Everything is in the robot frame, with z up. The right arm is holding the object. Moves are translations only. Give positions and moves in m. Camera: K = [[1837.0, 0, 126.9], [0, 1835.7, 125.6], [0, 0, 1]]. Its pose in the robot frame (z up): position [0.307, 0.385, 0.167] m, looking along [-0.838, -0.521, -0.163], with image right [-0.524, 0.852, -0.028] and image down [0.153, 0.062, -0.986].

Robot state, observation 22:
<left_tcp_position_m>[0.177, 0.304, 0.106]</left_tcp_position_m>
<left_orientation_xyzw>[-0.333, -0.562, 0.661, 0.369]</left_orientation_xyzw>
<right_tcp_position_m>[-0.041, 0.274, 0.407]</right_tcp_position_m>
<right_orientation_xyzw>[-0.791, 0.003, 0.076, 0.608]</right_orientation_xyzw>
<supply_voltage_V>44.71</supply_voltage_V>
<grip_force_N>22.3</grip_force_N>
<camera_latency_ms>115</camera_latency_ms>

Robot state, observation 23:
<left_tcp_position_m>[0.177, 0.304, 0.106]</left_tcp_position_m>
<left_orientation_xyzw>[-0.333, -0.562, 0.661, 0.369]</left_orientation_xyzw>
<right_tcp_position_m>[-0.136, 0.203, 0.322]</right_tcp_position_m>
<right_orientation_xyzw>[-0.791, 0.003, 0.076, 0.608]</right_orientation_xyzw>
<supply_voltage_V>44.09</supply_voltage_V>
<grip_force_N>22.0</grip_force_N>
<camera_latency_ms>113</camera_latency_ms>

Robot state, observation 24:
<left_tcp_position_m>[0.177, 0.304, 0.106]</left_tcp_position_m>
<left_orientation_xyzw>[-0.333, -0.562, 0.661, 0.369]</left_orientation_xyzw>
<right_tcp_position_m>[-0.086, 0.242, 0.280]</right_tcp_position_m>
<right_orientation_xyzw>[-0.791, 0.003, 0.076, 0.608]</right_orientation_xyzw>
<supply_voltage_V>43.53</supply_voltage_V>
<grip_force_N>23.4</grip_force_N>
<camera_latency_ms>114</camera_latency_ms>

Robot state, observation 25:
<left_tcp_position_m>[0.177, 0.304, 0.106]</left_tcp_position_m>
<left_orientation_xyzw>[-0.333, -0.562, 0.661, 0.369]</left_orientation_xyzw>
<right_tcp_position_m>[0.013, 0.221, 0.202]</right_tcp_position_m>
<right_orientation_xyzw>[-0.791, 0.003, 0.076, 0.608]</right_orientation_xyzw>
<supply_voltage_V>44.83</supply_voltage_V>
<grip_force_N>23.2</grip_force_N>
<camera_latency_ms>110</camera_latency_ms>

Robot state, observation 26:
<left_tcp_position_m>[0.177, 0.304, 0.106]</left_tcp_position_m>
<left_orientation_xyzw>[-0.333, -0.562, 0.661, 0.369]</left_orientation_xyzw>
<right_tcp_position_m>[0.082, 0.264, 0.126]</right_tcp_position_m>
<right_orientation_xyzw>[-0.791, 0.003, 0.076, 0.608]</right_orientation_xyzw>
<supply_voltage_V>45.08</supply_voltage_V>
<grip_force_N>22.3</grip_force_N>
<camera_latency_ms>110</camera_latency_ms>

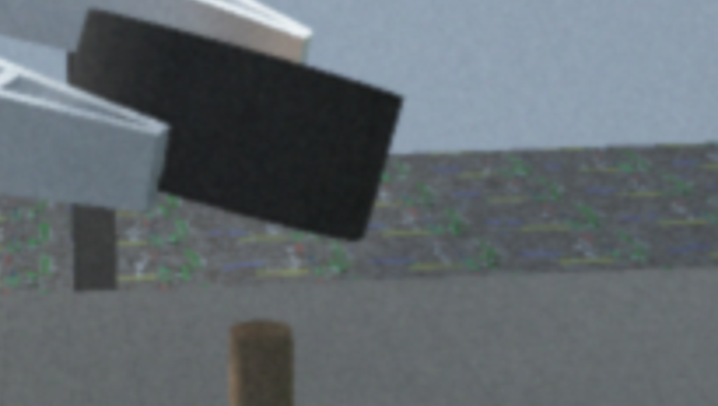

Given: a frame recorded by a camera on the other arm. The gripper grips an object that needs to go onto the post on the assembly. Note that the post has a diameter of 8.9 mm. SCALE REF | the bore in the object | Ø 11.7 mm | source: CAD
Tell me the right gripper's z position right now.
0.126 m
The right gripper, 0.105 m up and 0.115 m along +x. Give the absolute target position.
[0.197, 0.264, 0.231]
